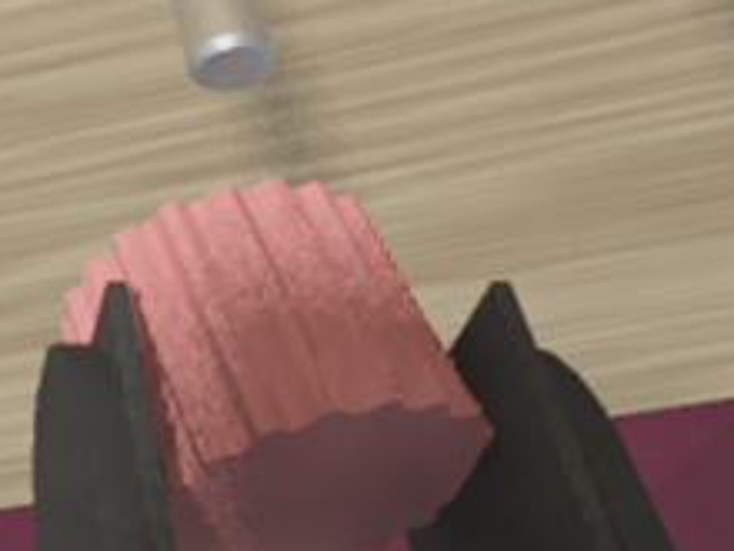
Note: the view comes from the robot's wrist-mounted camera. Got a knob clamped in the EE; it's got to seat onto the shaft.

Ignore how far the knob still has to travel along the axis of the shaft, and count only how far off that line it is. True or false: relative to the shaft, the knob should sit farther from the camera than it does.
False
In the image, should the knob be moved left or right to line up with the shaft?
Right
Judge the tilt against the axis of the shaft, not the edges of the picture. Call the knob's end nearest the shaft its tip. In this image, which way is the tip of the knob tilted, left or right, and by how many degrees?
Left, 10 degrees
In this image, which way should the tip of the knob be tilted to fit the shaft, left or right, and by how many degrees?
Right, 10 degrees
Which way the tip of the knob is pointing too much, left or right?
It points too much to the left.
